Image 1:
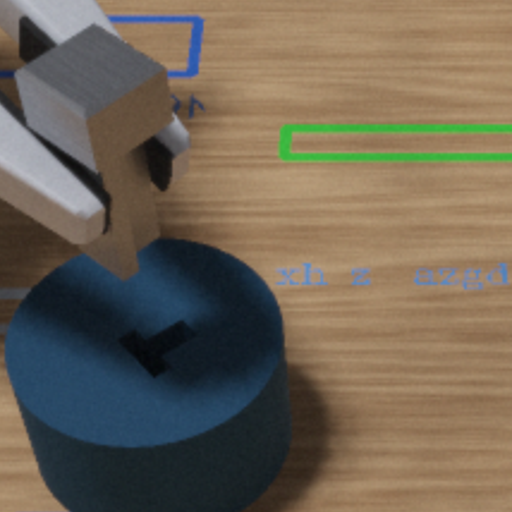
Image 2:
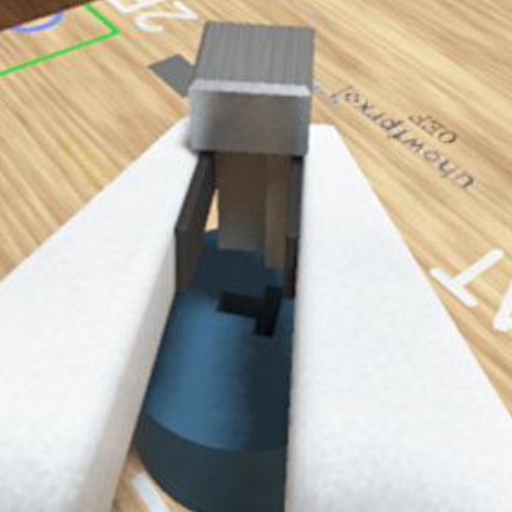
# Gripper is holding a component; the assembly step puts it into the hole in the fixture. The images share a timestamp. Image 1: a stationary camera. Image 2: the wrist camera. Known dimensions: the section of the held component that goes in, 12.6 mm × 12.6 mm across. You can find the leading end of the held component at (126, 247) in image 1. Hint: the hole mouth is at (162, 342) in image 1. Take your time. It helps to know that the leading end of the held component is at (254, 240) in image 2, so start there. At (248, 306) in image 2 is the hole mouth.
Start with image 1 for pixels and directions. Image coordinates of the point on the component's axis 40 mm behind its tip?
(91, 74)

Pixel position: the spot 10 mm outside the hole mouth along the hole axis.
(156, 308)

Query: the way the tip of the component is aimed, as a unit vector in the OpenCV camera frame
[-0.01, 0.59, 0.81]

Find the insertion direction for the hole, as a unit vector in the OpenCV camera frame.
[-0.01, 0.59, 0.81]

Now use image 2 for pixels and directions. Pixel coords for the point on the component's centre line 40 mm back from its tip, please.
(255, 62)

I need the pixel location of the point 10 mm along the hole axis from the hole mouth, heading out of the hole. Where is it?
(248, 276)

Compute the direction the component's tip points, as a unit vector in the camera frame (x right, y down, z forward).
[-0.05, 0.75, 0.66]

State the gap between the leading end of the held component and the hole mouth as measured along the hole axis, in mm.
25.3 mm

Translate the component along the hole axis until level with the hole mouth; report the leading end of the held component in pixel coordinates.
(253, 322)

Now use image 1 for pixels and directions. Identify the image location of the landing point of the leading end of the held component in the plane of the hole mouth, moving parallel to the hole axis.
(144, 336)

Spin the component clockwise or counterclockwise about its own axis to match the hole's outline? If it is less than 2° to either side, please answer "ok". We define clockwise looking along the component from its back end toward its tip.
clockwise

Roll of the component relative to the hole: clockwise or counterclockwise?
counterclockwise

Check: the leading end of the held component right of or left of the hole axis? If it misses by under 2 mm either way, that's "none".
left

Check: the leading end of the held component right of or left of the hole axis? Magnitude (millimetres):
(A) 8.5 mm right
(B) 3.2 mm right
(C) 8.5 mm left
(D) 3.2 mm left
D

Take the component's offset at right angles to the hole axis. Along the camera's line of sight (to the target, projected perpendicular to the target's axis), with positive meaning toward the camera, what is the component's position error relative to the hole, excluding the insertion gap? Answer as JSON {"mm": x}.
{"mm": -2.4}

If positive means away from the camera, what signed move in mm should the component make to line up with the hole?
-2.4 mm
